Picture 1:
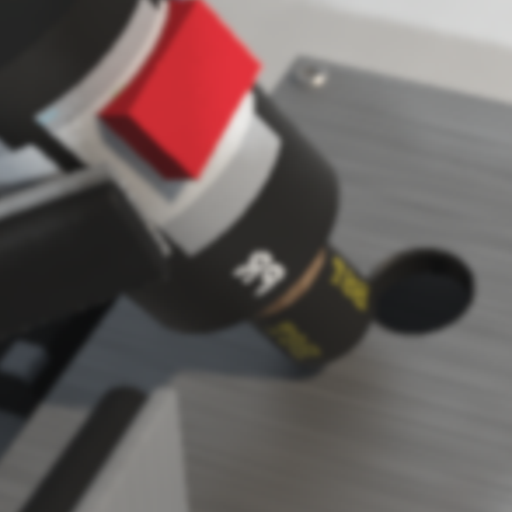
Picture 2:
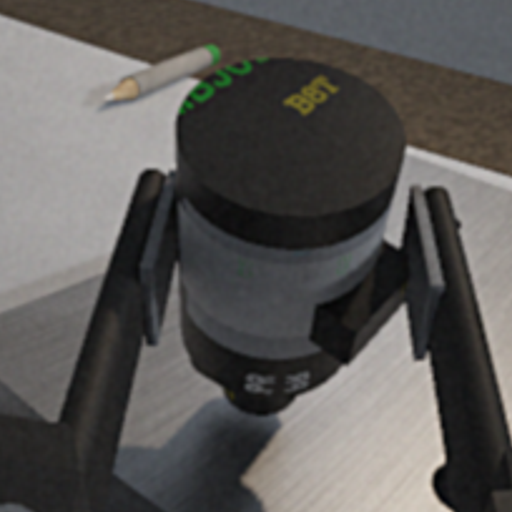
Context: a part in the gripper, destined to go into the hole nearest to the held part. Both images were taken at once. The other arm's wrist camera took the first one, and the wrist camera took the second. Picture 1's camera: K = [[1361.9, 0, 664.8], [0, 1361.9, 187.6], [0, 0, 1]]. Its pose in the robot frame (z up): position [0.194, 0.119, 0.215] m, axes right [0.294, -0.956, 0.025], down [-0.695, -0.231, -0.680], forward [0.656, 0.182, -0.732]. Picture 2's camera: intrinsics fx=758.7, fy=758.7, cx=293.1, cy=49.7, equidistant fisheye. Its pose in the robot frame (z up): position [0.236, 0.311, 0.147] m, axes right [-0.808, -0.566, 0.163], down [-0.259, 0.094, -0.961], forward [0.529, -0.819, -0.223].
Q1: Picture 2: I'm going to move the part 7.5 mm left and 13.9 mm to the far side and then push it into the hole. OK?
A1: Not yet. Swing the part's rear end 2° right and 23° to the far side, pivoting on its leading end. Then make that move, and push it straight in.

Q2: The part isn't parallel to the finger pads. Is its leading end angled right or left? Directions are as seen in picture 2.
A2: left

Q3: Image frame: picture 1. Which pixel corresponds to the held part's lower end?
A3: [331, 321]

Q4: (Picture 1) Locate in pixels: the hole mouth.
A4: [419, 290]

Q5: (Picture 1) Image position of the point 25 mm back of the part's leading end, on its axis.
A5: [234, 229]

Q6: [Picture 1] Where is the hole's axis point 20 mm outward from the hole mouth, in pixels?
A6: [404, 207]

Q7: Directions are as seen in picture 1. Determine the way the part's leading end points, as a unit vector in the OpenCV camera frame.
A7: [0.37, 0.58, 0.72]

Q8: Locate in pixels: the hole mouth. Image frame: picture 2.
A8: [229, 360]

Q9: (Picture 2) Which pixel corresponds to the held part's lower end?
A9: [260, 383]

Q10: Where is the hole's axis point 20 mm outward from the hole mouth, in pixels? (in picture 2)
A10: [240, 287]

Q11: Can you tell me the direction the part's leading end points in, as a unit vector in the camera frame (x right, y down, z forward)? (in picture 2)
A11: [-0.09, 0.80, 0.59]

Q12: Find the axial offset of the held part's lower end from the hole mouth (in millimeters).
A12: 5.7

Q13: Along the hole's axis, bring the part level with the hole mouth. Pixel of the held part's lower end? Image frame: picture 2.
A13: [256, 403]

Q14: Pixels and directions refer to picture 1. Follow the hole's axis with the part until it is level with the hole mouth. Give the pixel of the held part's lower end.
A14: [337, 343]

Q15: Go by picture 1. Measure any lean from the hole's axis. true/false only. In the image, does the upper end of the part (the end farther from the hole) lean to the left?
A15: true
